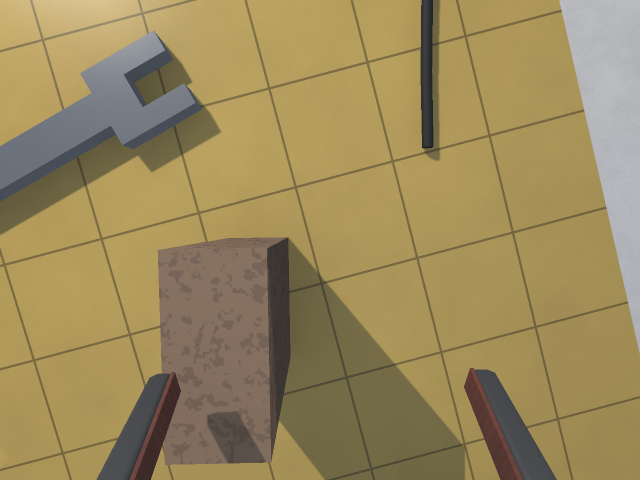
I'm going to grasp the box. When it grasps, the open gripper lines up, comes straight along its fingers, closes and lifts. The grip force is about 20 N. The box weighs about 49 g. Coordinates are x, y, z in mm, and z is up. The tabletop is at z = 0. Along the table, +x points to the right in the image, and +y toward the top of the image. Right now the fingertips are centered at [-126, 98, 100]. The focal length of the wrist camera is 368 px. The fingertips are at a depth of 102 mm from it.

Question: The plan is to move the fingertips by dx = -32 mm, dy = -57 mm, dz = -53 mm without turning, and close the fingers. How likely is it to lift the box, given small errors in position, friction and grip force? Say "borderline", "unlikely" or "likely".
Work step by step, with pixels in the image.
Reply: Open fingertips: [151, 459] and [339, 456]
Their height above the table: 48 mm
Way in: clear.
Between the pads: nothing. They close 26 mm to the side of it.
Answer: unlikely

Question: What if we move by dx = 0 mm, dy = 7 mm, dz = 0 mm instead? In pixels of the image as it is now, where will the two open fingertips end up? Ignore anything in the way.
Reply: [177, 354] and [467, 350]

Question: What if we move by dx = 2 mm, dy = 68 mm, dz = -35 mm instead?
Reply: [216, 156] and [436, 154]
